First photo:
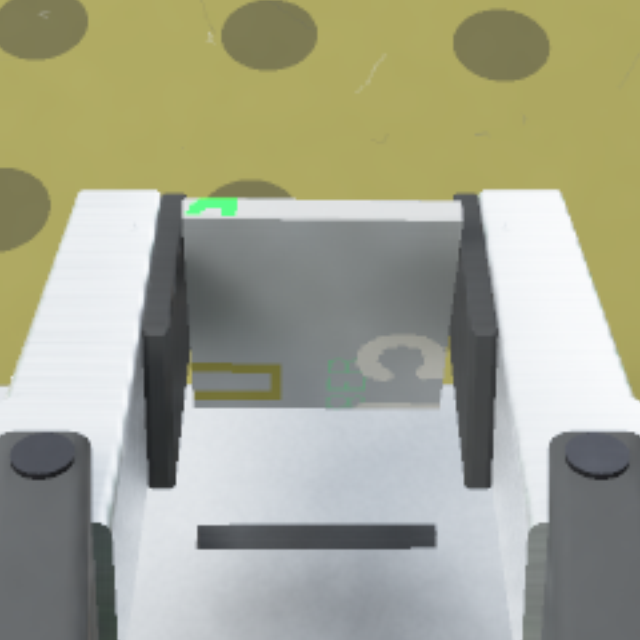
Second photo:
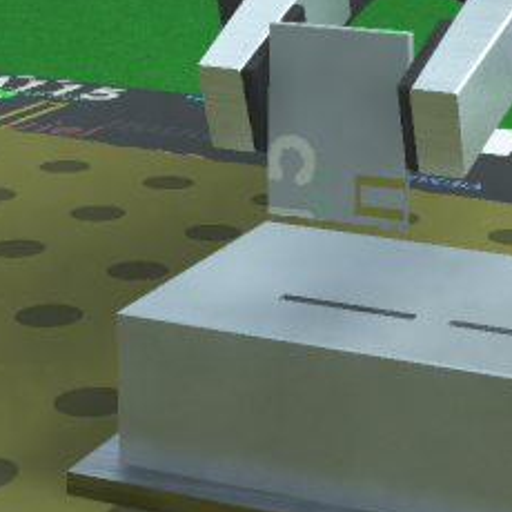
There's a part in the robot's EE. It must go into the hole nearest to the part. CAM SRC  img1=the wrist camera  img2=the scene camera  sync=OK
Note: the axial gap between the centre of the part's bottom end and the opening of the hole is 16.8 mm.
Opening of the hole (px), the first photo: [316, 536]
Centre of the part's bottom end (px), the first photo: [316, 399]
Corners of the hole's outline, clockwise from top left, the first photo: [197, 524], [436, 524], [437, 548], [196, 549]
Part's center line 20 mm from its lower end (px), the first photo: [320, 286]
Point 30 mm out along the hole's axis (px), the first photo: [316, 375]
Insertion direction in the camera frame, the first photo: [0.00, 0.72, 0.69]
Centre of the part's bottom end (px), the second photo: [337, 220]
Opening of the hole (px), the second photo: [347, 306]
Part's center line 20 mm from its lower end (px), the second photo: [339, 101]
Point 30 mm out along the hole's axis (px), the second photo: [351, 135]
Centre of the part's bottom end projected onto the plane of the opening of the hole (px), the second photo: [334, 317]
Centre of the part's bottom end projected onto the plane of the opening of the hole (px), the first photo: [316, 486]
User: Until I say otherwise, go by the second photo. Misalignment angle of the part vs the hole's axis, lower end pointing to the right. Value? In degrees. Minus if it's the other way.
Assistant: 0
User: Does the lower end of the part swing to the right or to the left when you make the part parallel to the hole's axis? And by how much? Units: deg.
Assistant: 0°
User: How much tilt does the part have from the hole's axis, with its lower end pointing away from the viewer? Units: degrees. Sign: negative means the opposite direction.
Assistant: -2
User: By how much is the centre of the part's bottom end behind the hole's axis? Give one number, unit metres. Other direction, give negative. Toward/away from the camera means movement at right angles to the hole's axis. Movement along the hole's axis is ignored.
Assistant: -0.0052
